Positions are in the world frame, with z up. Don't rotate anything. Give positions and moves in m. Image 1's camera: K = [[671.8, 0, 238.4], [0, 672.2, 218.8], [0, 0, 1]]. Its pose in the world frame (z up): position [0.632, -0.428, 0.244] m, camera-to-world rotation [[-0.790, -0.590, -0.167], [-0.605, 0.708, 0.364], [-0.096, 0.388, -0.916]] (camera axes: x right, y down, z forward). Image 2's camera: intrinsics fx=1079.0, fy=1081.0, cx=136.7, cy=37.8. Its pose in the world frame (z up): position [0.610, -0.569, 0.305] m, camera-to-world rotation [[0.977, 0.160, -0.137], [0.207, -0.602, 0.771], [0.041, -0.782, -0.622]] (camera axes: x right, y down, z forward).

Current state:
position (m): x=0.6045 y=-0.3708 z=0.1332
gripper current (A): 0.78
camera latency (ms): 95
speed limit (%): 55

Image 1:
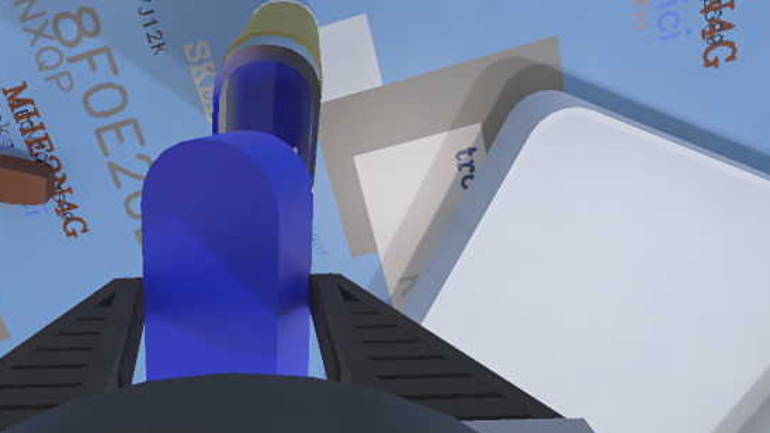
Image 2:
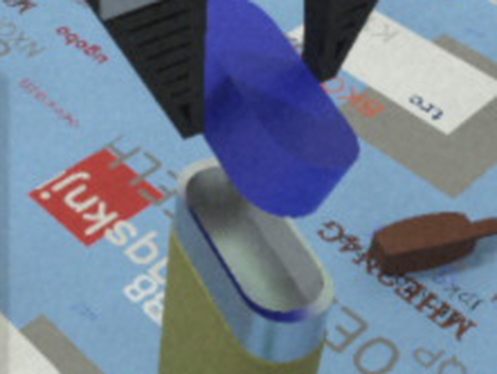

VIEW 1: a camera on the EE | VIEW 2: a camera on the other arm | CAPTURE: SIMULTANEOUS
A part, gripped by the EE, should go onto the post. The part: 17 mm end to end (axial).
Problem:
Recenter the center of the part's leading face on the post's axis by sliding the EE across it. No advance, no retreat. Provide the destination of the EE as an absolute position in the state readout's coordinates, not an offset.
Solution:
x=0.6122 y=-0.3828 z=0.1332
